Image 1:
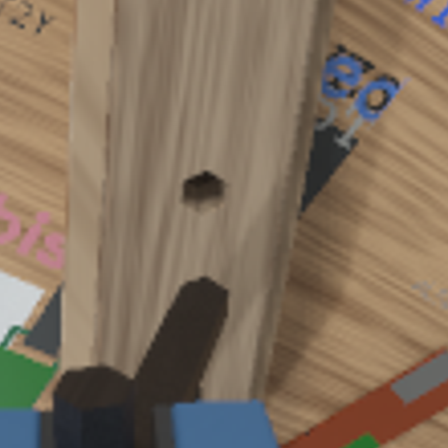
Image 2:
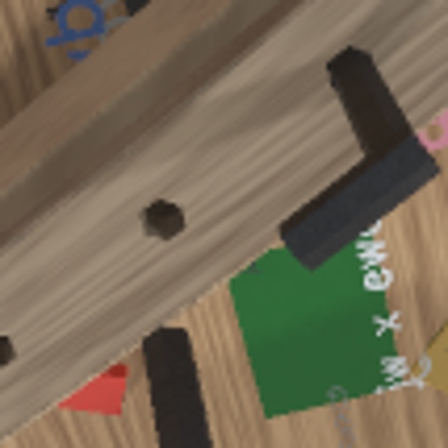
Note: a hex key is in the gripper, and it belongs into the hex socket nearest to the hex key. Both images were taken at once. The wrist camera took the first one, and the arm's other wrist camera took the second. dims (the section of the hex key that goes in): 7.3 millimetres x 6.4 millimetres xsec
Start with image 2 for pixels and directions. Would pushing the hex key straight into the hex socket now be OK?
Not yet. Swing the hex key's tail end 8° left and 18° closer to the camera, pivoting on its tip. Roll it 5° clockwise, as seen from its tail end. Move the hex key 0.8 mm left and 3.7 mm closer to the camera. Then slide it straight in.

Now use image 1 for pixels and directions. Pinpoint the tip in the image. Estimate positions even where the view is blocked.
[205, 298]

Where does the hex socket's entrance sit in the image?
[204, 193]

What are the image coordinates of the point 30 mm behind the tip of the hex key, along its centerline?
[145, 428]

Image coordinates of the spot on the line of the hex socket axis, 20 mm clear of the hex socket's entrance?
[218, 265]

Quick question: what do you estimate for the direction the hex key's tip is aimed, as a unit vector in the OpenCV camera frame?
[0.30, -0.58, 0.76]

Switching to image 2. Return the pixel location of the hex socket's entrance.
[162, 220]

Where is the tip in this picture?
[166, 339]

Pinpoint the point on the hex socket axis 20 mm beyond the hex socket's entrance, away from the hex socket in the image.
[161, 279]

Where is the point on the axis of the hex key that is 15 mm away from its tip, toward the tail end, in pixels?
[182, 425]

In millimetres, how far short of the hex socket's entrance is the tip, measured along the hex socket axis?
30.9 mm

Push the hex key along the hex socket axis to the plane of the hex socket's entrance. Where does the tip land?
[167, 240]

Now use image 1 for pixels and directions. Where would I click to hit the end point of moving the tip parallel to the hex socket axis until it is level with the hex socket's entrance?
[185, 181]
